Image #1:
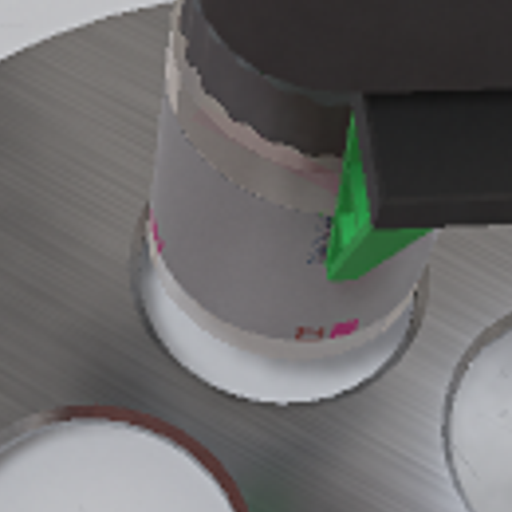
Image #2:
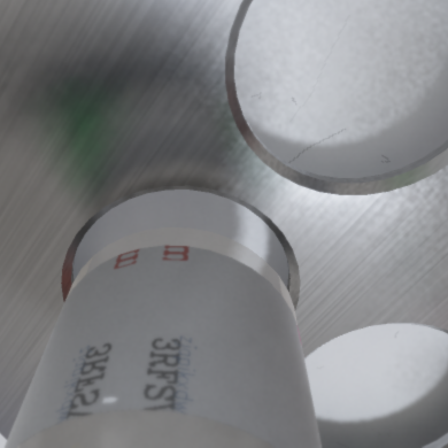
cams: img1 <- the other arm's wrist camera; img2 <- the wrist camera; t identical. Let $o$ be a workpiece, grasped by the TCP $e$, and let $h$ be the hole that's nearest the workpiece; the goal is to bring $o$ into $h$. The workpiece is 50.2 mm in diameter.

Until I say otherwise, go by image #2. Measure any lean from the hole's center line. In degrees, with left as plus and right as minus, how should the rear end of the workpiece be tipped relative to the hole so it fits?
-3°
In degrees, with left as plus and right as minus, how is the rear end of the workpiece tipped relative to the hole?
+3°
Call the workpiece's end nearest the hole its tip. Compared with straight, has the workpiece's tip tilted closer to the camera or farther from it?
Farther from the camera.
